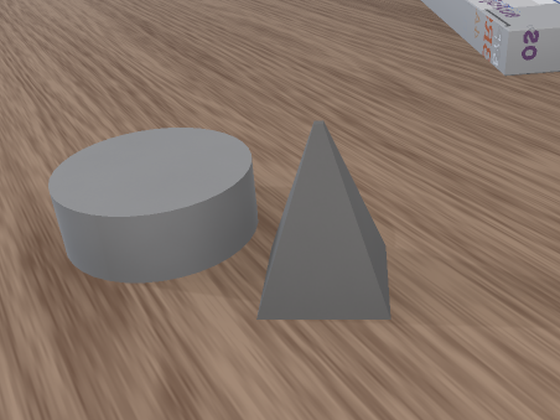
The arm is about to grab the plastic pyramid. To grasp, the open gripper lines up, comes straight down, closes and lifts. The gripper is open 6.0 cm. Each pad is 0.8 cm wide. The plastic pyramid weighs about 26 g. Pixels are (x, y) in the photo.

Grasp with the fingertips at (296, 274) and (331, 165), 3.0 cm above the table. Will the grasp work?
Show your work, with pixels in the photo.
Way in: clear.
The fingers overlap it by 2.3 cm from their tips.
Width at the pads: 1.8 cm
Once gripped, the pads press on it about 20° from head-on.
Weight: about 26 g
Center of mass: (324, 241), 0.0 cm horizontally from the middle of where it's gripped
The pads can hold that.
Answer: Yes
